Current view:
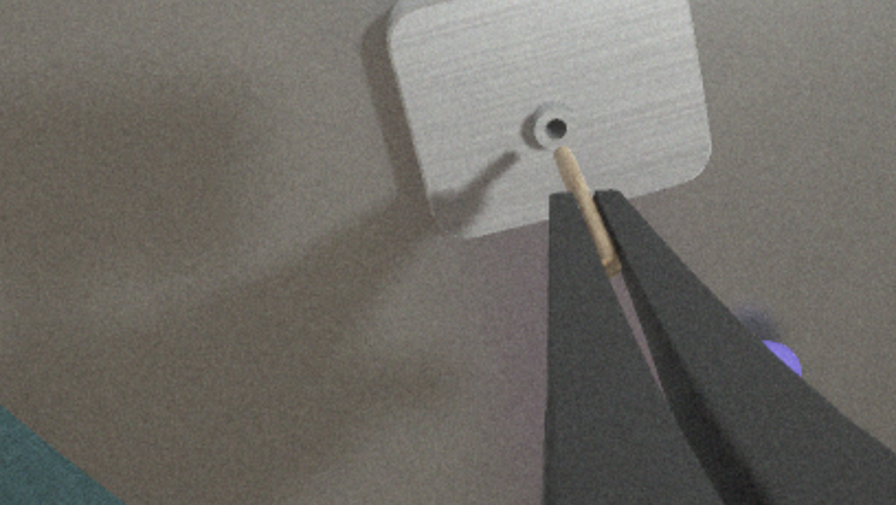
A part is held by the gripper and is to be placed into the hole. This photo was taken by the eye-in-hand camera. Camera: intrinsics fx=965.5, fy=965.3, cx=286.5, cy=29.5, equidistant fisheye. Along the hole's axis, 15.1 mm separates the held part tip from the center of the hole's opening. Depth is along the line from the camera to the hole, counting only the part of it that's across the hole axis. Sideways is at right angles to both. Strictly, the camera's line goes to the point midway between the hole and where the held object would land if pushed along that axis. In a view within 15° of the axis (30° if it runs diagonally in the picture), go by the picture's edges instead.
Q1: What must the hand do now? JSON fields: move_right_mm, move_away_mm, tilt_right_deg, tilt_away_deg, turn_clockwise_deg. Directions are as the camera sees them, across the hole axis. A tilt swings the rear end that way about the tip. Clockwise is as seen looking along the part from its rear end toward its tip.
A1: {"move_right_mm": 0.9, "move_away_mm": -0.1, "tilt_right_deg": 0, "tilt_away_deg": 0, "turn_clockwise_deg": 0}
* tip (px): (562, 155)
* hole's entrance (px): (556, 129)
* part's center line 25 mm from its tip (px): (582, 201)
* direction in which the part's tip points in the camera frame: [0.10, -0.26, 0.96]
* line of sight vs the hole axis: 23°
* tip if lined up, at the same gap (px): (566, 152)
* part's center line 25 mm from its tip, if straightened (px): (582, 201)
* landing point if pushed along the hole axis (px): (552, 131)
